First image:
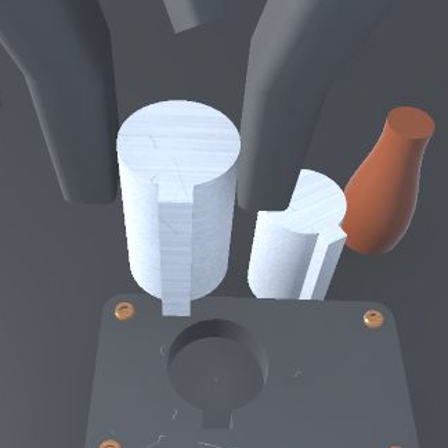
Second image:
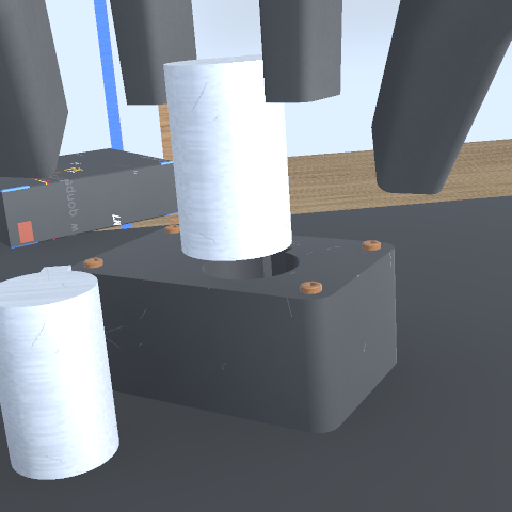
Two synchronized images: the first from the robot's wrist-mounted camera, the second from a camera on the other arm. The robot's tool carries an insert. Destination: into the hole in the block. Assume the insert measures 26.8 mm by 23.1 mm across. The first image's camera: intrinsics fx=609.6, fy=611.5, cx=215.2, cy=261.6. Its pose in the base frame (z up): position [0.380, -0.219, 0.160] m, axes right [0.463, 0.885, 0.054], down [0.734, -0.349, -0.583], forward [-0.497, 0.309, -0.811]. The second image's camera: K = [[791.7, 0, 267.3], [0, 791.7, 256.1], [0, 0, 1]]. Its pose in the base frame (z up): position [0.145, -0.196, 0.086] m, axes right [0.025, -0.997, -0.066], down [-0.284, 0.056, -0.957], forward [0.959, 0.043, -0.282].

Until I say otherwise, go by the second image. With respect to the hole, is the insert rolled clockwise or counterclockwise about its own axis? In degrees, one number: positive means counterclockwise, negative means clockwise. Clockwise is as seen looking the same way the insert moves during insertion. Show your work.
Across its leading end, its midline runs from (192, 240) to (285, 248)
Matched to the hole, that would run from (192, 240) to (285, 248)
So it's rolled about 0°
Final answer: 0

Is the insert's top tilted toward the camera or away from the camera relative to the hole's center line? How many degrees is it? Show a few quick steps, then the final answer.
If it were straight, the insert would be seen about 75° from end-on
It's seen about 74° from end-on
Its top leans 75 - 74 = 1° toward the camera, so its leading end points away from the camera
Final answer: 1 deg toward

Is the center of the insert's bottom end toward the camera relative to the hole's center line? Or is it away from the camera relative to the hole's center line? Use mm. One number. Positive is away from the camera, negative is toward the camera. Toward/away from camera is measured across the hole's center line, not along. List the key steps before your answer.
The second image: leading end at (237, 244), hole at (250, 264)
The first image: leading end at (179, 260), hole at (217, 363)
Let g be the gap along the axis, d the offset away from the second image's camera, and s the offset to the right in the second image
s ≈ -2.7 mm
In the second image it looks 4.4 mm out along the axis: 0.96 g + 0.29 d = 4.4
In the first image it looks 22.6 mm out along the axis: 0.45 g - 0.7 d - 0.56 s = 22.6
Solving: g = 11.5 mm, d = -22.8 mm
Final answer: -22.8

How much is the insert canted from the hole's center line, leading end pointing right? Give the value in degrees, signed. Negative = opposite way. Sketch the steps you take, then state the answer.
Leading end at (237, 244)
30 mm back along its center line: (225, 99)
If it were straight, that would be at (225, 99)
The difference has a component of 0.1 px right
At about 5.03 px/mm, that's 0.1 / 5.03 = 0.0 mm
Its top leans asin(0.0 / 30) = 0° that way
Final answer: 0
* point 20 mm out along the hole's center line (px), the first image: (223, 319)
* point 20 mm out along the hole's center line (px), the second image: (244, 182)
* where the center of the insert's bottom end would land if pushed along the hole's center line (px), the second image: (241, 296)
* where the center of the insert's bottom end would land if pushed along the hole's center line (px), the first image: (178, 287)

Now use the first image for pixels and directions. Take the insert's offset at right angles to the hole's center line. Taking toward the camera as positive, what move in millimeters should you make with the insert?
20.5 mm

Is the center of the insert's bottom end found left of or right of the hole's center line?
left

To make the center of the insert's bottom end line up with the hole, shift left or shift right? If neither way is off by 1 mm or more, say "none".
right
